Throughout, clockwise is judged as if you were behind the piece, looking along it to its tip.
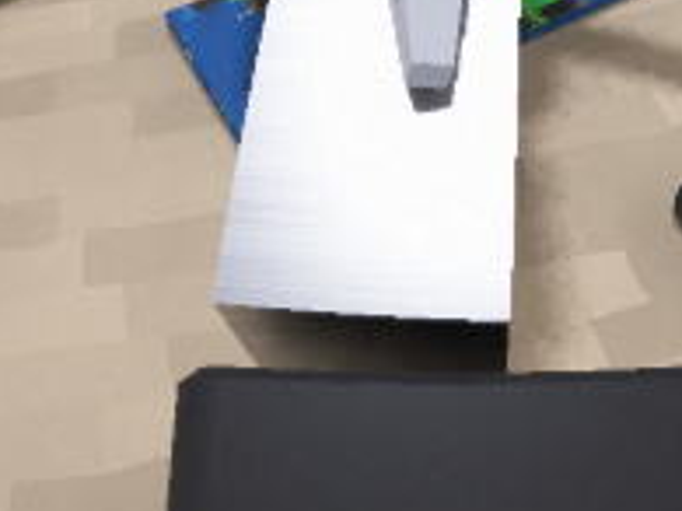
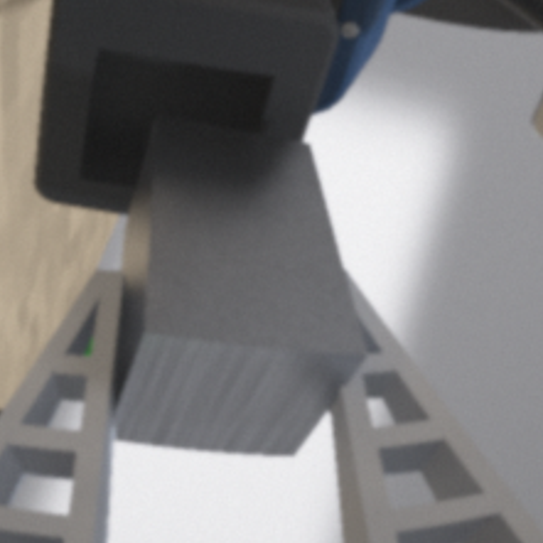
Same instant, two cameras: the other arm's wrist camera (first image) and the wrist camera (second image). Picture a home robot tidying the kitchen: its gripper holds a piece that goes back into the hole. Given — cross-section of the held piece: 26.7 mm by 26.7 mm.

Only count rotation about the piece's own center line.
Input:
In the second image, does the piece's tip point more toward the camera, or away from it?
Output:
Away
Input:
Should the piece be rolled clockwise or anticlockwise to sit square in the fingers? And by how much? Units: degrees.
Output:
13.9 deg anticlockwise
